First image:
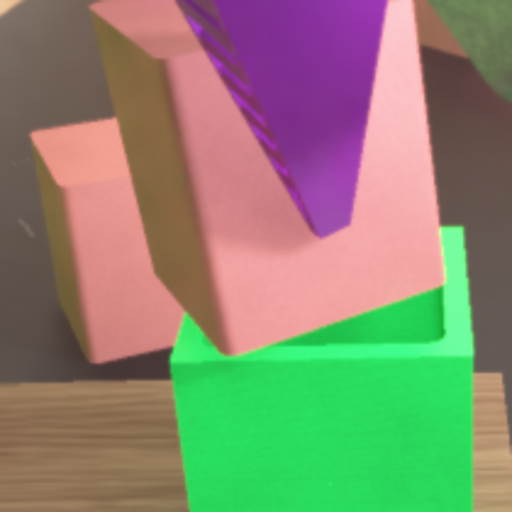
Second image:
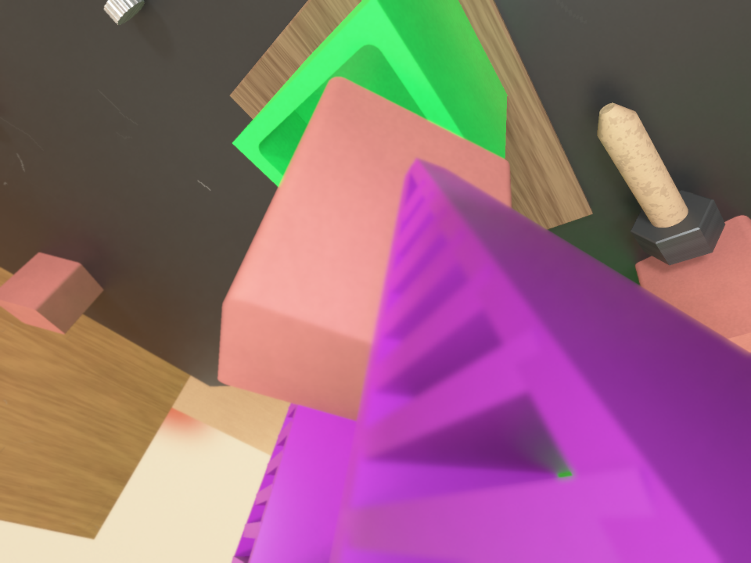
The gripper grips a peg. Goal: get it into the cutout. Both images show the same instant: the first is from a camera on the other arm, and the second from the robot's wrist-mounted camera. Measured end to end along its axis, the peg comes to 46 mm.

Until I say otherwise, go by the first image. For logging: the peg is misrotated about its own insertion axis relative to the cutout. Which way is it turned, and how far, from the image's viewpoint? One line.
counterclockwise 27 degrees
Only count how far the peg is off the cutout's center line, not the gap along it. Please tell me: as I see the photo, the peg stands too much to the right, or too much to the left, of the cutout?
Too much to the left
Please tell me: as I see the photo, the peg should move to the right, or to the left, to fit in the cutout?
To the right
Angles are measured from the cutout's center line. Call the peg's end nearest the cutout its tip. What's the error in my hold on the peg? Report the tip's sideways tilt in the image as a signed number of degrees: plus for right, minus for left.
5°
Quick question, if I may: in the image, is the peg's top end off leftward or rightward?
It is off 5° leftward.
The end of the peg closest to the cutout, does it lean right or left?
It leans right.
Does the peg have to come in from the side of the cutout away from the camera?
No
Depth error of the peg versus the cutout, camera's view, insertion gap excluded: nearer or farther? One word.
nearer
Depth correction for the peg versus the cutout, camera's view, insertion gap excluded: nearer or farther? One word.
farther
